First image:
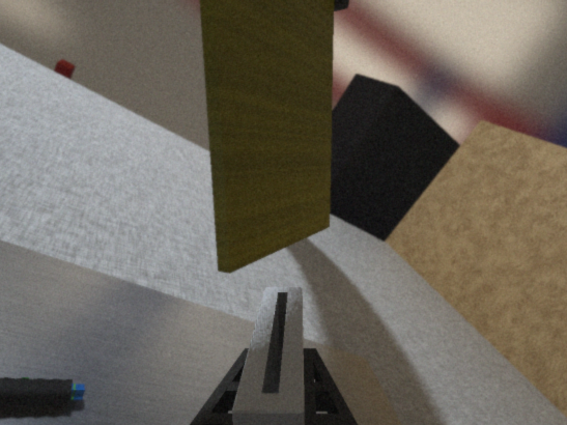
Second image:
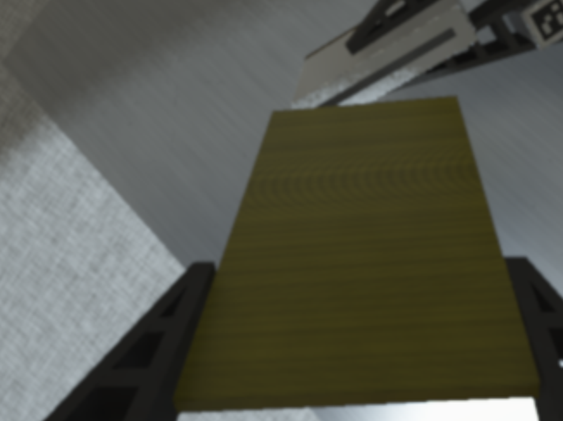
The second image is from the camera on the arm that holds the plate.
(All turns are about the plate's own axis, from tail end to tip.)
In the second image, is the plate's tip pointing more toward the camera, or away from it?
Away
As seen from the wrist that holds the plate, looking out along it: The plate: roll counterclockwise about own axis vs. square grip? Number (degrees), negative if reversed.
3
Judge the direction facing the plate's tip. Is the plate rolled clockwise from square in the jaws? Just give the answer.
Yes
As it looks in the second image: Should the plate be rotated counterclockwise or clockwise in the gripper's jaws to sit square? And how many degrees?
3° clockwise
